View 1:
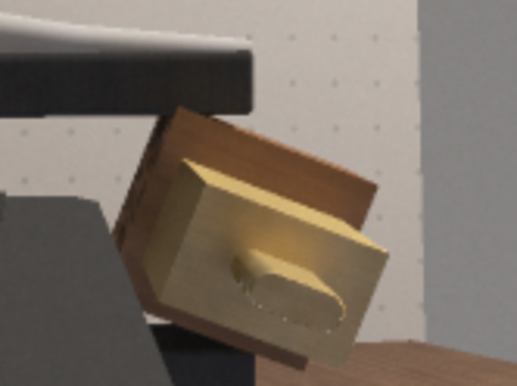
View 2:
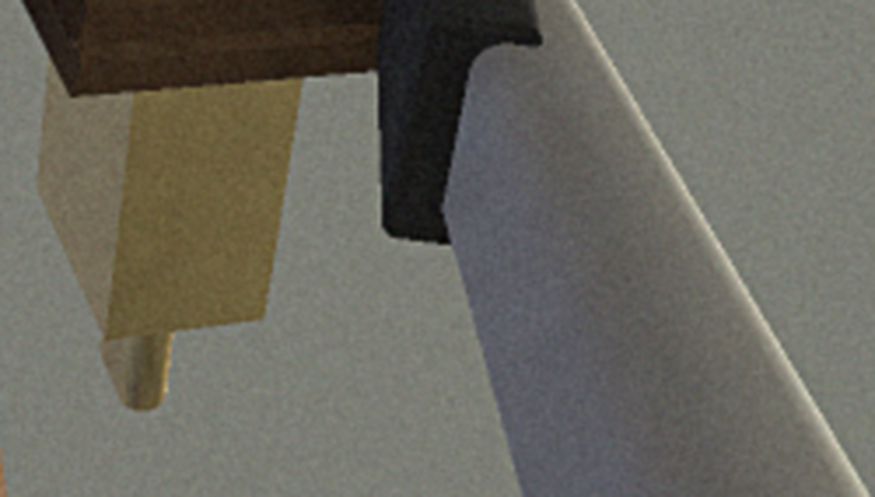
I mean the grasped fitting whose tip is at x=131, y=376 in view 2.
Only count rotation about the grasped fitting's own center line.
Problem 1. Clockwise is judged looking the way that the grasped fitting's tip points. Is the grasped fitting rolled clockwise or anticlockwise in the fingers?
anticlockwise
